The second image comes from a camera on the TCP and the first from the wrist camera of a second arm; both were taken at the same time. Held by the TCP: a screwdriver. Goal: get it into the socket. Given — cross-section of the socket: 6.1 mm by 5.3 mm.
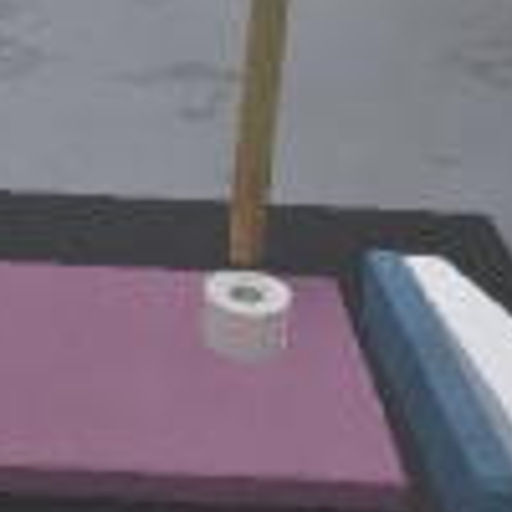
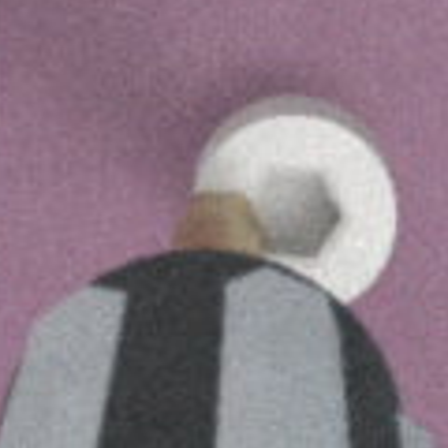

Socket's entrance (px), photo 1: [247, 291]
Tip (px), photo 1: [244, 256]
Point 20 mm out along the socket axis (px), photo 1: [258, 167]
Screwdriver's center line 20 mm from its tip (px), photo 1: [256, 134]
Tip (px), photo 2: [220, 228]
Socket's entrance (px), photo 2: [293, 216]
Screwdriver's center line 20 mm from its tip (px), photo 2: [214, 299]
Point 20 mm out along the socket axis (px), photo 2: [295, 288]
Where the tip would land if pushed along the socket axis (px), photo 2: [220, 217]
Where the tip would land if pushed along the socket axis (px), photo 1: [242, 276]
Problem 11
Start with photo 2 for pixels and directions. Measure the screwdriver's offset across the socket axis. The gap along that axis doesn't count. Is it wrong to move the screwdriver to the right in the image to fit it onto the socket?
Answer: No
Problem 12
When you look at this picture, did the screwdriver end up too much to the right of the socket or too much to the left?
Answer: left
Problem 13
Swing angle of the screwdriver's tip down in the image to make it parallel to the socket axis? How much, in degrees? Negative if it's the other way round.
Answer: 0
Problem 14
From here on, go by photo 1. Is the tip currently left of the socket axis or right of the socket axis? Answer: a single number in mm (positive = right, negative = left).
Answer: -0.9
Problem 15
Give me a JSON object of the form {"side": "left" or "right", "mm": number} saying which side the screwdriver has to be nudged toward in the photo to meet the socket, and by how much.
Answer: {"side": "right", "mm": 0.9}
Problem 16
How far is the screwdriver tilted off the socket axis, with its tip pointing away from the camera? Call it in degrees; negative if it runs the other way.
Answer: 0
